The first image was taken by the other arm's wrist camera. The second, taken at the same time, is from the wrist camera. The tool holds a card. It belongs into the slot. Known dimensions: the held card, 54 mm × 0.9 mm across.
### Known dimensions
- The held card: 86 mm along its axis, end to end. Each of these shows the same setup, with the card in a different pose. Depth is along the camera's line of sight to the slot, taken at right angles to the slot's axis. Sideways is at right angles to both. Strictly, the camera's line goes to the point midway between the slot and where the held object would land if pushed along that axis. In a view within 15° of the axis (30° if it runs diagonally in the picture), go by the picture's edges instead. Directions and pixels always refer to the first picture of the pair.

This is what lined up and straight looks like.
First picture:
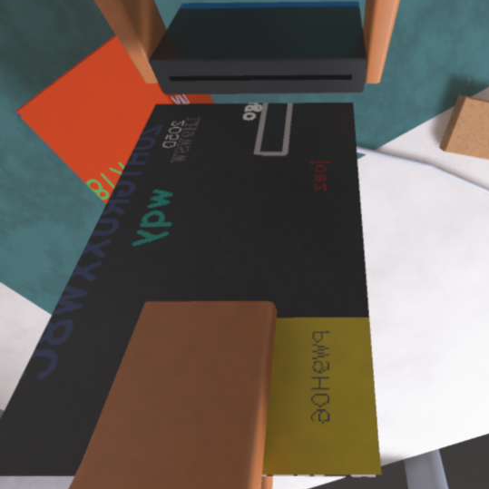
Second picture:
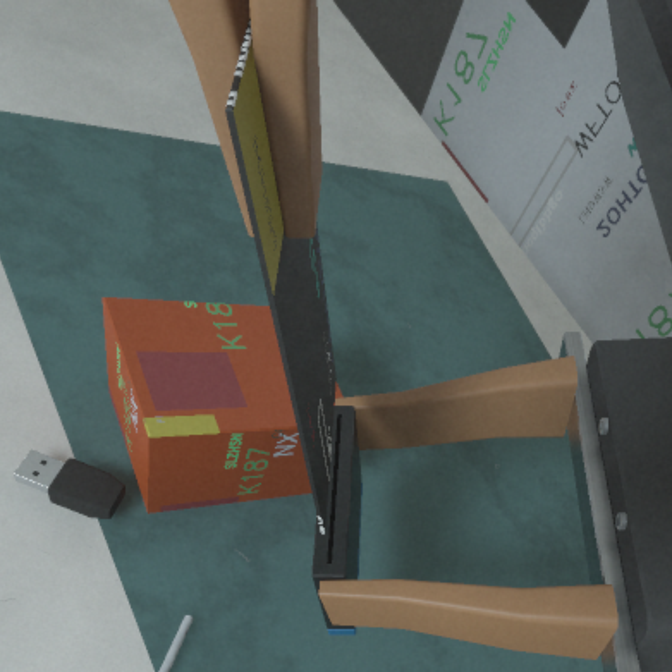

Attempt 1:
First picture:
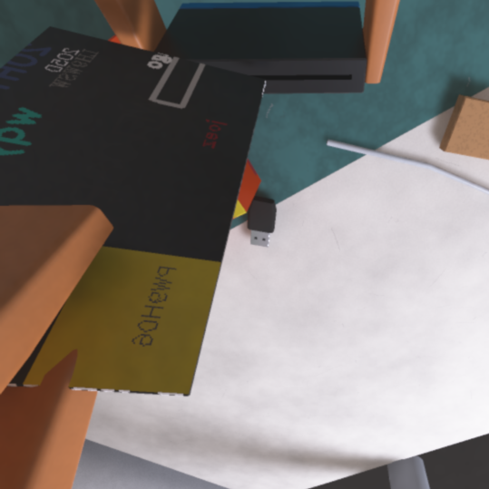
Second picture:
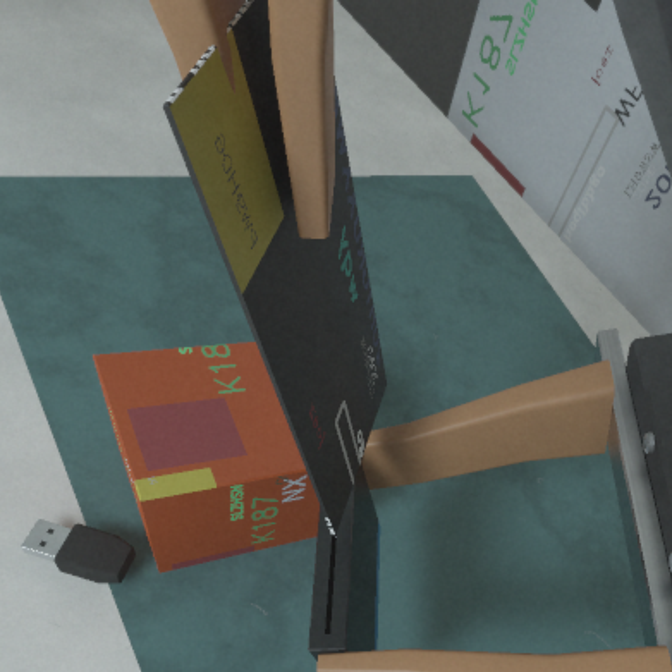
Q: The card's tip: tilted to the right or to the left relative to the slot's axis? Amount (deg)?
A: Right, 2°

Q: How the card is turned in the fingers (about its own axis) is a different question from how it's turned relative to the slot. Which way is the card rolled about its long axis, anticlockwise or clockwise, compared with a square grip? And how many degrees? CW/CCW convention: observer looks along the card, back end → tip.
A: Clockwise, 13°
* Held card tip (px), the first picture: [165, 56]

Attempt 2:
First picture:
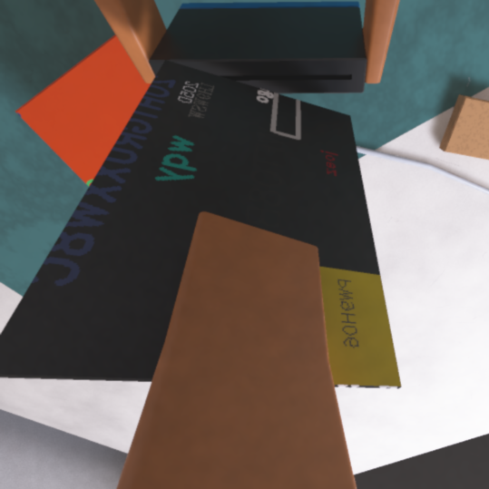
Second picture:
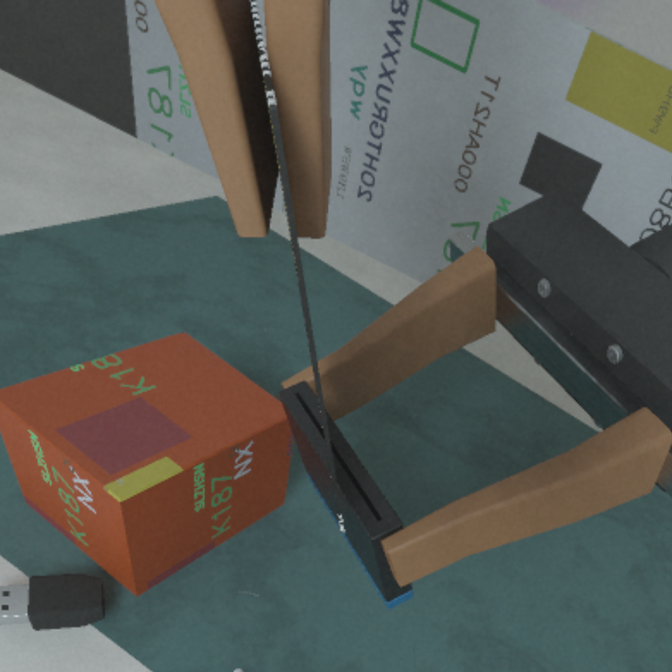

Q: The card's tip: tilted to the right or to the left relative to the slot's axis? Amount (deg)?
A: Left, 1°

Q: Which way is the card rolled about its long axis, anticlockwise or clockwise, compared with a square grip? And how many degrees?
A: Anticlockwise, 11°
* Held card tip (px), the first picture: [265, 91]
